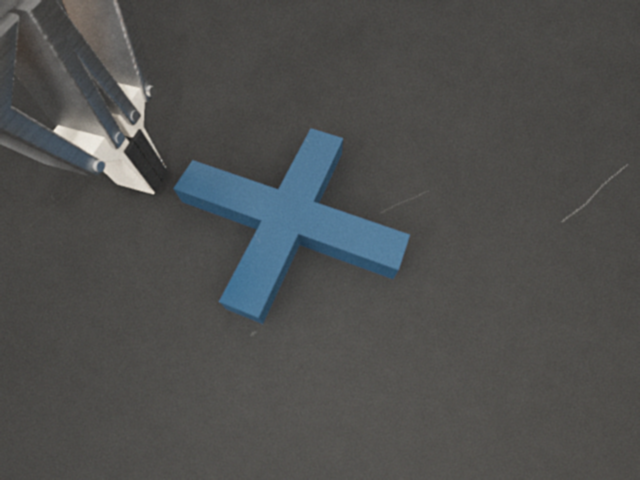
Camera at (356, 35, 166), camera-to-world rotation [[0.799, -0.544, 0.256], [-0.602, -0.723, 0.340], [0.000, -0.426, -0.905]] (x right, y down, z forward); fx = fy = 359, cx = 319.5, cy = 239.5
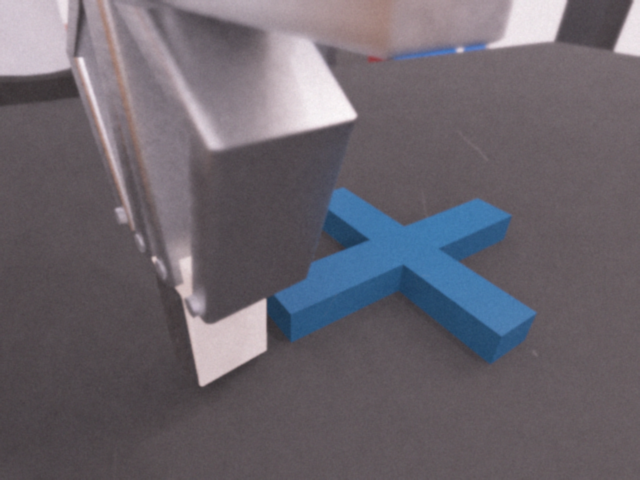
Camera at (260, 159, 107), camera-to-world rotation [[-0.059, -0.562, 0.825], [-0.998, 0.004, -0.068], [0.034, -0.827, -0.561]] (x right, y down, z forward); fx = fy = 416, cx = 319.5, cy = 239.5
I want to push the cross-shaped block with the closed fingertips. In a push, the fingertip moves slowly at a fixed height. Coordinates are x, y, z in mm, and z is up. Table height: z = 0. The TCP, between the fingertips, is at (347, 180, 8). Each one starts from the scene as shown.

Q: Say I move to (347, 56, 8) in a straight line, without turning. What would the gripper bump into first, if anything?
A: The cross-shaped block

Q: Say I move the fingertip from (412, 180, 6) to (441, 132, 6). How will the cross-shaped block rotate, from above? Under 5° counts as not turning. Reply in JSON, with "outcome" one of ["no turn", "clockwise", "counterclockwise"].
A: {"outcome": "clockwise"}

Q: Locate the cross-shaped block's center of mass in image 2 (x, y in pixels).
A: (401, 257)

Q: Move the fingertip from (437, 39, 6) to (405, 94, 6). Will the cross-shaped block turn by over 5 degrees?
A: No

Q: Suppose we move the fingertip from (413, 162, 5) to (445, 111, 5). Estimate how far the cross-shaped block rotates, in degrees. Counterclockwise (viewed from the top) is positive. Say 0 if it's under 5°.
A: -42

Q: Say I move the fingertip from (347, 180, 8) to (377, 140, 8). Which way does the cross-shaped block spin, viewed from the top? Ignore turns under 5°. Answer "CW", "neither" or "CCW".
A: neither

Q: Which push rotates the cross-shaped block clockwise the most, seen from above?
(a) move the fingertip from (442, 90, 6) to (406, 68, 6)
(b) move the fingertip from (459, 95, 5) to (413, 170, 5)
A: (a)
